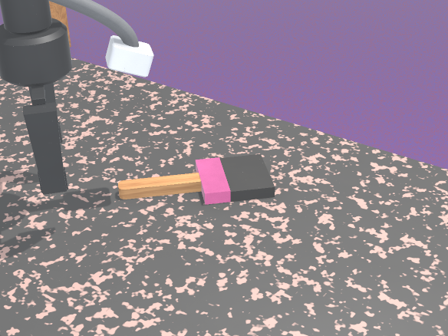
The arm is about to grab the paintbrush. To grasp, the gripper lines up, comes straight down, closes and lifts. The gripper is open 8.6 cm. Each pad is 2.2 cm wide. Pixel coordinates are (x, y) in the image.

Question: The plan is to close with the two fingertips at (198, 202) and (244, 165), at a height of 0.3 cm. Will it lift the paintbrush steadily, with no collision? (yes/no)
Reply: no
